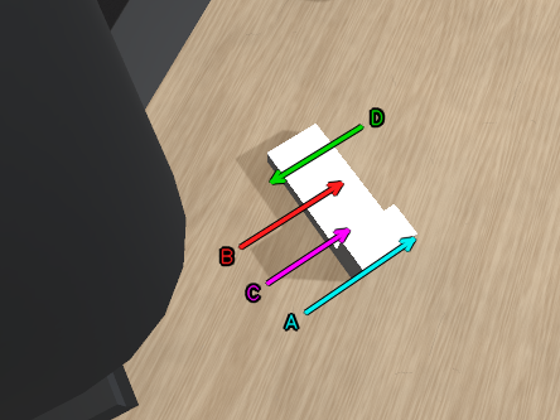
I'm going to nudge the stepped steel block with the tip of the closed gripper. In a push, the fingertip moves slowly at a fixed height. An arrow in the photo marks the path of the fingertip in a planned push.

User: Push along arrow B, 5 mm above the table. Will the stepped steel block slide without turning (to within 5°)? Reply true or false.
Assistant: false
